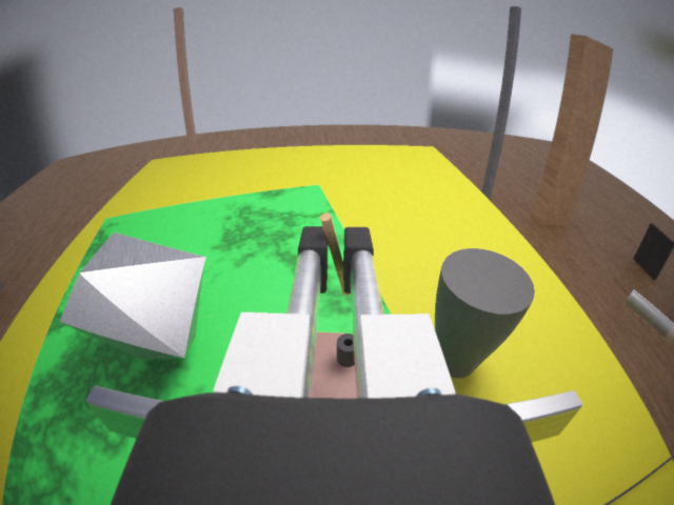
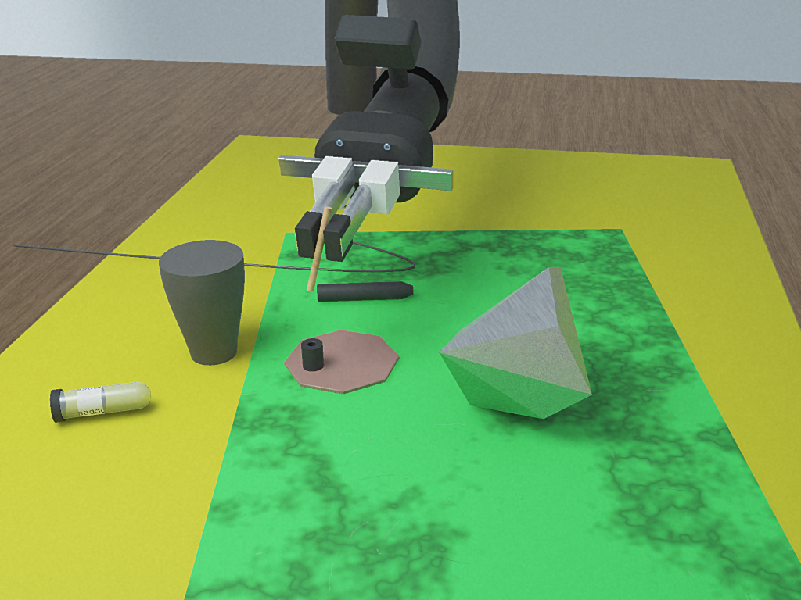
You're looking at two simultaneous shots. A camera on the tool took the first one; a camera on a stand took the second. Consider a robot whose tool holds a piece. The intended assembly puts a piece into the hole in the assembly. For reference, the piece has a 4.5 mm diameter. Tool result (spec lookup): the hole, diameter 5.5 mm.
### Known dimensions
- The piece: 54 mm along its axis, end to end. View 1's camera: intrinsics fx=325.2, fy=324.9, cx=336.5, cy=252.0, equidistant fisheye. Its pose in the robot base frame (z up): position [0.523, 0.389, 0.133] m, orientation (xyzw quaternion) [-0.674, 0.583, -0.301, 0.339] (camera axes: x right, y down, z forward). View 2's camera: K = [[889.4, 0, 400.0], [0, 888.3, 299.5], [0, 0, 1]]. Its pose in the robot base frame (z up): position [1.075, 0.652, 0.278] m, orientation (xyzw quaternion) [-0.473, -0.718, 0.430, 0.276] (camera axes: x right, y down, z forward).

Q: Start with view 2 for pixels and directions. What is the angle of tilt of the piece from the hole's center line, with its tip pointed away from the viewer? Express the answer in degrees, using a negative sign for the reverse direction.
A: -9
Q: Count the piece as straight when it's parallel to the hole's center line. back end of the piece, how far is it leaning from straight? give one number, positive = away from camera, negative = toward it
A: +9°
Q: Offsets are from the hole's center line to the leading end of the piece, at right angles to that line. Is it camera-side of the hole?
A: Yes.
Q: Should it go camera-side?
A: No.
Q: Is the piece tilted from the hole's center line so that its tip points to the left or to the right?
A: Left
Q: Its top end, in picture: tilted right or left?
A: right
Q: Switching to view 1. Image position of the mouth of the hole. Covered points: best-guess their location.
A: [348, 342]
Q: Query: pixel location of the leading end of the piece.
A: [346, 291]
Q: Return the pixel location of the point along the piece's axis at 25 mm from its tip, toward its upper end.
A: [338, 262]
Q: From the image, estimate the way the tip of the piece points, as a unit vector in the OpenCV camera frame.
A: [0.18, 0.64, 0.75]
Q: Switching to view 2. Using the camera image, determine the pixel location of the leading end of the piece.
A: [310, 290]
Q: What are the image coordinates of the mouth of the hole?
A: [311, 343]
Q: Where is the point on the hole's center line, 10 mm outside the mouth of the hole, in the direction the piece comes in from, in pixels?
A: [310, 330]
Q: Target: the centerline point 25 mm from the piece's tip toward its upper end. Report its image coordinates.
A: [318, 252]
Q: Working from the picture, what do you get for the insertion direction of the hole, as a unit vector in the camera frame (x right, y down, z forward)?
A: [0.01, 0.88, 0.48]
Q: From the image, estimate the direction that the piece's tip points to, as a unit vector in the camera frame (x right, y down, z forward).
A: [-0.23, 0.92, 0.30]
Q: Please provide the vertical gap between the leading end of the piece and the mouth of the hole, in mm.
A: 40.6 mm
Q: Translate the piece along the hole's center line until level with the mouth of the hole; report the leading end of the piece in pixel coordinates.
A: [314, 345]
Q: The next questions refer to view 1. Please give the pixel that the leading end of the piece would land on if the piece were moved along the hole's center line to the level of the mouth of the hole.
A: [344, 340]
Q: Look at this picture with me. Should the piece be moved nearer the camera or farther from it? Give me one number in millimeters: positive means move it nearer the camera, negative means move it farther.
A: +1.4 mm
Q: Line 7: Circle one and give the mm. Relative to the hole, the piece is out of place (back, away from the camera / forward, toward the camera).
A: Back, away from the camera, 1.4 mm
